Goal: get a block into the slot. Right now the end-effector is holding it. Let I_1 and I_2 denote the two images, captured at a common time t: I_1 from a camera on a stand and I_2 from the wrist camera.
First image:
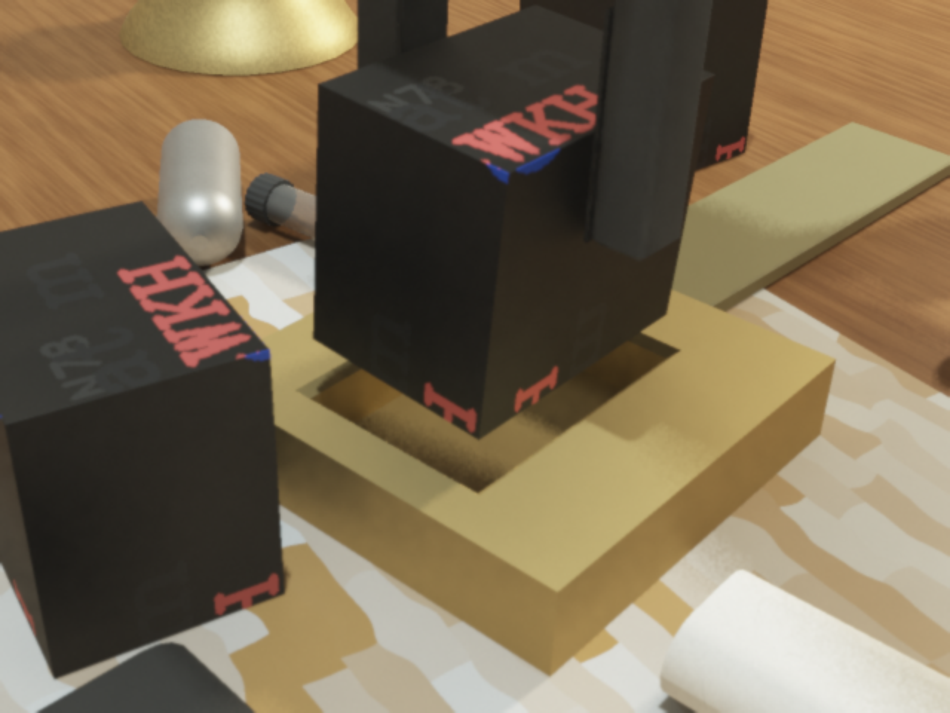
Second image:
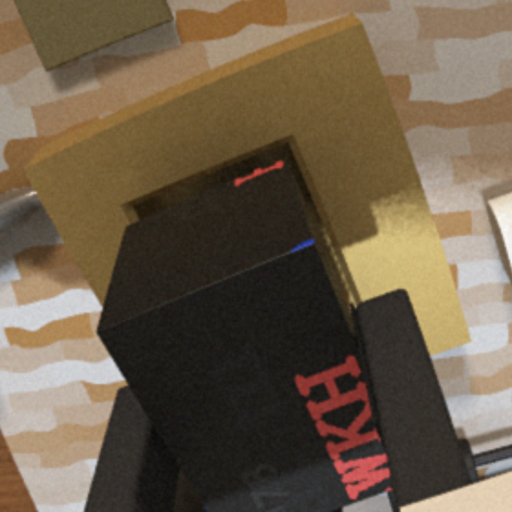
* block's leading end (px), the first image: (495, 327)
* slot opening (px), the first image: (493, 369)
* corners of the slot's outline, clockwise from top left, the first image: (309, 390), (506, 277), (667, 350), (478, 485)
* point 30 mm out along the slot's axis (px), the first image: (500, 235)
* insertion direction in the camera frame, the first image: [-0.03, 0.84, 0.55]
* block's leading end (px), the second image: (253, 293)
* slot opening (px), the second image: (255, 276)
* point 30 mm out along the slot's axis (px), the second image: (254, 336)
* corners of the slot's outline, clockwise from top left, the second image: (130, 208), (288, 144), (369, 339), (227, 388)
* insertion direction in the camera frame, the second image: [0.03, -0.53, 0.85]
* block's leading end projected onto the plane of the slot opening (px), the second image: (253, 275)
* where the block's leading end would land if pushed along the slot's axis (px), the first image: (493, 368)
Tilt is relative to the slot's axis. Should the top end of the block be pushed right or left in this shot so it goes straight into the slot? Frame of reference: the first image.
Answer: Left.
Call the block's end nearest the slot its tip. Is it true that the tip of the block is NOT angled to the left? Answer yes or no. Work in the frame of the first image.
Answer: no
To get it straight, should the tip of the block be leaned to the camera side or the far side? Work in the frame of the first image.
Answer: Lean it 1.9° to the camera side.
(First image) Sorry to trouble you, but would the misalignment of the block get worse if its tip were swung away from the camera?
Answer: Yes
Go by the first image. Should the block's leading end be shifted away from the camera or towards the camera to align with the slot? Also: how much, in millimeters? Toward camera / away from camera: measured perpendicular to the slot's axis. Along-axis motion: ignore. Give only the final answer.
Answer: towards, 0.5 mm
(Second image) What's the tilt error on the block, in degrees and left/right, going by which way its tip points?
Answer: 3.2° left
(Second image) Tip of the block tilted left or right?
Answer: Left
